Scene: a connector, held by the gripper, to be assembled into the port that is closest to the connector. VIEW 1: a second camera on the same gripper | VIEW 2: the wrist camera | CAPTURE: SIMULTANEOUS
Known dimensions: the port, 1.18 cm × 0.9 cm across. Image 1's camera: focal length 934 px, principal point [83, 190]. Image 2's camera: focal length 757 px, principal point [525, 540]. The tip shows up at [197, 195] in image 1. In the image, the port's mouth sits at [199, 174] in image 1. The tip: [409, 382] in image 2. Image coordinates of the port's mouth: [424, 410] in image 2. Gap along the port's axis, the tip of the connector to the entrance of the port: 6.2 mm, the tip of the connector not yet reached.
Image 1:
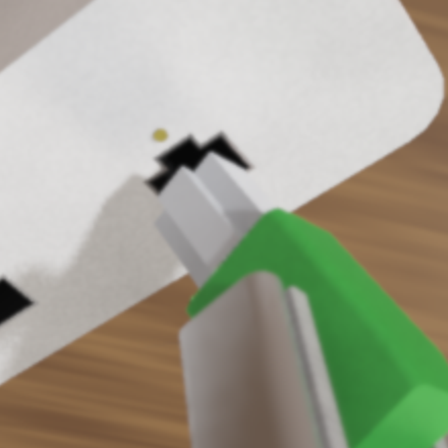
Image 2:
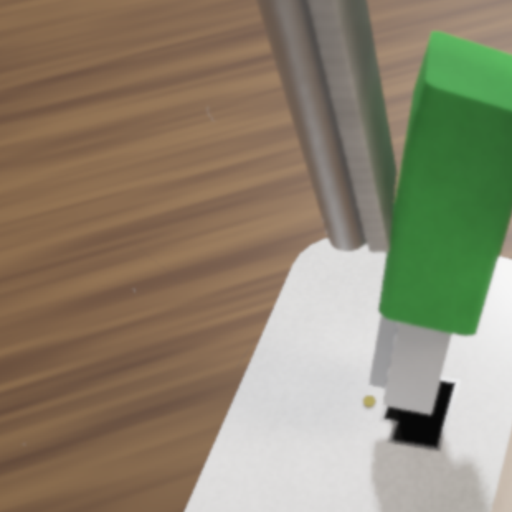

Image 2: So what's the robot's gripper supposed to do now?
Tilt the connector's rear end 19° left and 9° toward the camera, pivoting on its tip. Roll it 11° clockwise, as seen from its rear end. Shift the connector 1.3 mm right and 0.7 mm toward the camera. Then push it straight in.
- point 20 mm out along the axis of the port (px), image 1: [216, 277]
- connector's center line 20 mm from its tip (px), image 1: [280, 299]
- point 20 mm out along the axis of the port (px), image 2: [405, 316]
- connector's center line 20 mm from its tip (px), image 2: [437, 257]
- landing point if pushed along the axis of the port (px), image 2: [415, 408]
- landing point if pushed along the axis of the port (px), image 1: [193, 167]
